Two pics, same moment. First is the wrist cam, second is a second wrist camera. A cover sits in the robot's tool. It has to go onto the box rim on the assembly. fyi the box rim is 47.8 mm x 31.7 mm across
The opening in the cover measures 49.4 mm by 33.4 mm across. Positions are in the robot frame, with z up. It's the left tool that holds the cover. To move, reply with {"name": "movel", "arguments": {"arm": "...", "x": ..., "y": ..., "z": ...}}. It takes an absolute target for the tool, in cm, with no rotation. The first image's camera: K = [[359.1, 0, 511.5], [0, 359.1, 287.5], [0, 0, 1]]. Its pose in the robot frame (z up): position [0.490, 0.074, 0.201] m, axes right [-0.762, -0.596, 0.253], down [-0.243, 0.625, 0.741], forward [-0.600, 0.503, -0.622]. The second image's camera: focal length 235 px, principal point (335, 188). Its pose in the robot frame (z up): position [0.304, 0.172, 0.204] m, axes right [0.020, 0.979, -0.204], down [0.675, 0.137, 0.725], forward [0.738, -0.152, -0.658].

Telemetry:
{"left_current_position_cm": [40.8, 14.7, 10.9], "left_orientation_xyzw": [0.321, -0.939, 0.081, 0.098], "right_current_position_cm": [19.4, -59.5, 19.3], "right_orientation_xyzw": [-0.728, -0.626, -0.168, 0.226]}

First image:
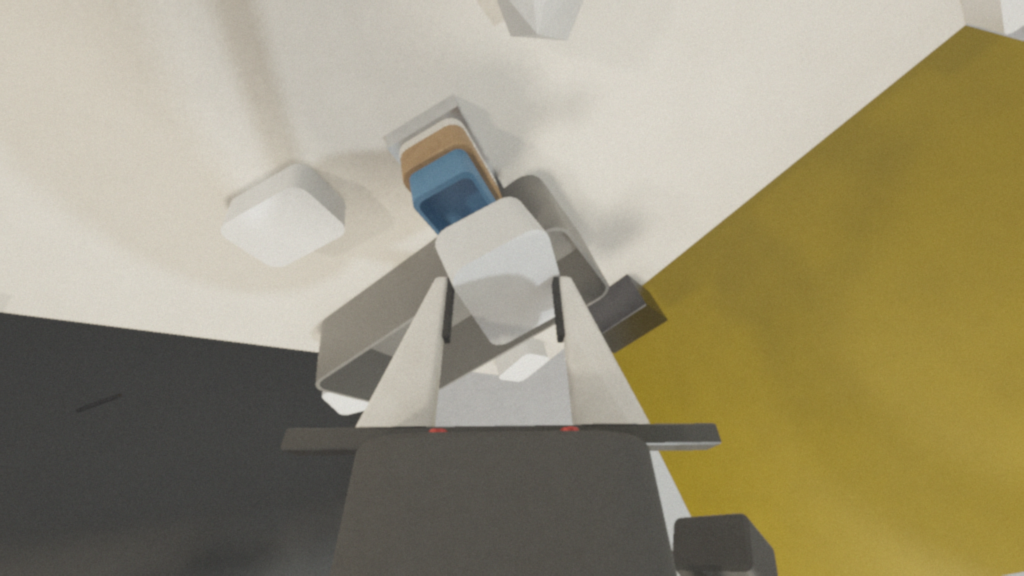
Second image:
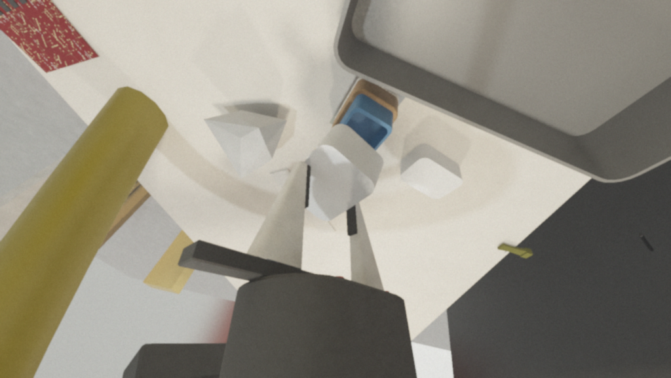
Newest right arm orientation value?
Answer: [-0.728, -0.626, -0.168, 0.226]

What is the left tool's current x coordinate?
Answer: 40.8 cm

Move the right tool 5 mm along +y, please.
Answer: {"name": "movel", "arguments": {"arm": "right", "x": 19.4, "y": -59.0, "z": 19.3}}
